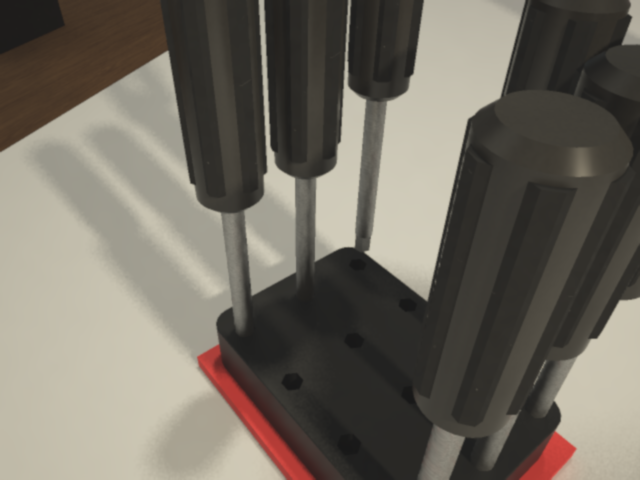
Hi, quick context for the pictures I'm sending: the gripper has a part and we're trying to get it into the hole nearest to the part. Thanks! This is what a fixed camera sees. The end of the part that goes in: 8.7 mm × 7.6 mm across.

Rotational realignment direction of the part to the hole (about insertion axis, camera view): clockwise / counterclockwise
clockwise

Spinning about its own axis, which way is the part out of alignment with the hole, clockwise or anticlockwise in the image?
It's out anticlockwise.

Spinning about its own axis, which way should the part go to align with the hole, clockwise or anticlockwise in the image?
It should go clockwise.

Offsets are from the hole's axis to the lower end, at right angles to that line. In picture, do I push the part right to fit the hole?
No

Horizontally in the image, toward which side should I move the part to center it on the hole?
The left.

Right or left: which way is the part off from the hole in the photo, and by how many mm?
Right, 1.4 mm
